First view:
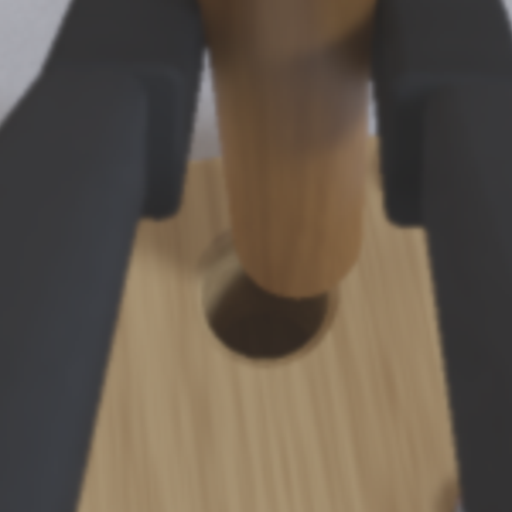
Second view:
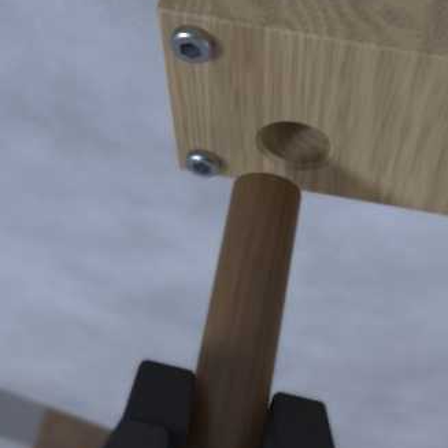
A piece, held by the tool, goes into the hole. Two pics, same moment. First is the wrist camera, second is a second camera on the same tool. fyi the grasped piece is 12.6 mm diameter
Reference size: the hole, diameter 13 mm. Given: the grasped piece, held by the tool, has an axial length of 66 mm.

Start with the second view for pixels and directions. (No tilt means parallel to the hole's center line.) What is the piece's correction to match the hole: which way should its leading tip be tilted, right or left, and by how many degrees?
Right, 2 degrees

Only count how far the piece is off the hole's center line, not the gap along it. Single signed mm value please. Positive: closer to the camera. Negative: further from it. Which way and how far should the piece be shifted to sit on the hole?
2.5

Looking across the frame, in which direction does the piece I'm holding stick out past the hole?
To the left.
